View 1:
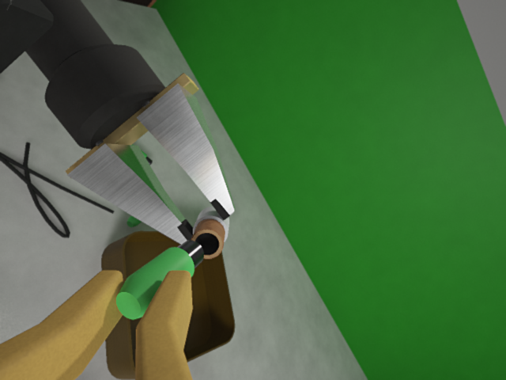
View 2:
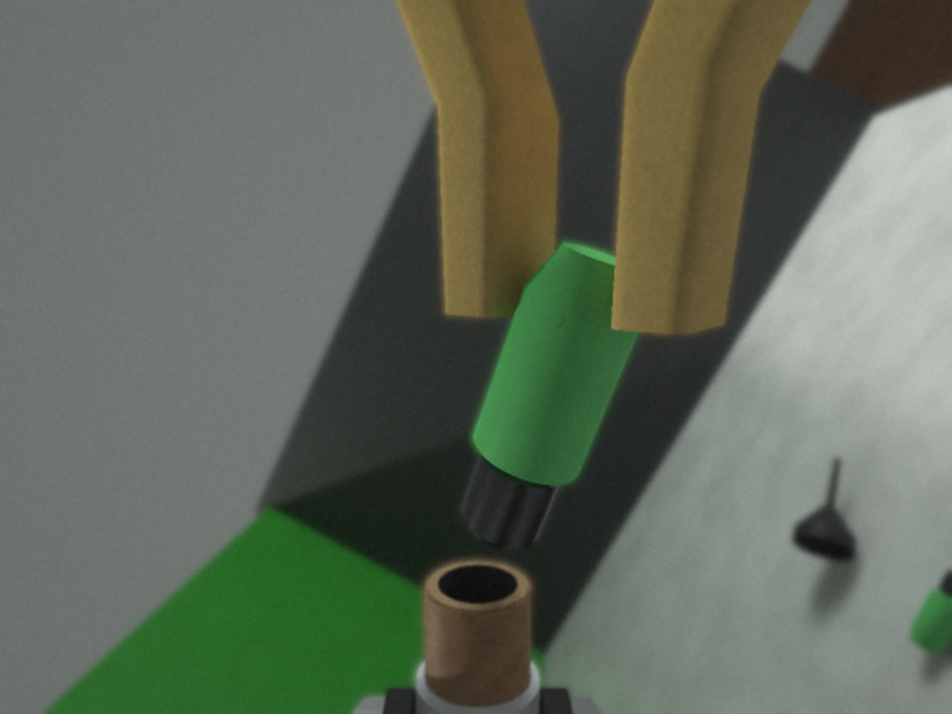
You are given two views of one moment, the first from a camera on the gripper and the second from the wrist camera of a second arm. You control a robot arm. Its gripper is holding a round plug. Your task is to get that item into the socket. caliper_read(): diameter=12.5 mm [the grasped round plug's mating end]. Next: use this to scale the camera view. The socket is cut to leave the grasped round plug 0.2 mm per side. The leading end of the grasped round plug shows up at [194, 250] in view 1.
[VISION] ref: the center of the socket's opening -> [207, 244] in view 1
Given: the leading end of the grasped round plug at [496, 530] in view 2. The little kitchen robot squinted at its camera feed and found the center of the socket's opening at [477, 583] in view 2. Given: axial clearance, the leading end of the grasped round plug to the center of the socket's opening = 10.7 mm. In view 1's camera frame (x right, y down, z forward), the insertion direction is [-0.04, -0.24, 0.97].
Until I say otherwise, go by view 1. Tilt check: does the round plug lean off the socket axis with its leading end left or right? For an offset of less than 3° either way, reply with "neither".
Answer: right
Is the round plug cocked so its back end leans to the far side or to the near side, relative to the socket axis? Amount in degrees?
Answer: far side, 7.9°
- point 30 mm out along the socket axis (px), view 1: [198, 274]
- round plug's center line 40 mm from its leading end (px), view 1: [136, 299]
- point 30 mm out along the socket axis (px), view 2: [477, 399]
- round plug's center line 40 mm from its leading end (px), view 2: [590, 284]
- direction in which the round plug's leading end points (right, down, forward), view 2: [-0.30, 0.90, 0.32]
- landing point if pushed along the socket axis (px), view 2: [495, 596]
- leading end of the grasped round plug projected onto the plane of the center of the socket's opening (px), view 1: [197, 241]
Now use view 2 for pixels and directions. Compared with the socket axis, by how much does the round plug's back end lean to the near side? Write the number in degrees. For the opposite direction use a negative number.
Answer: +12.6
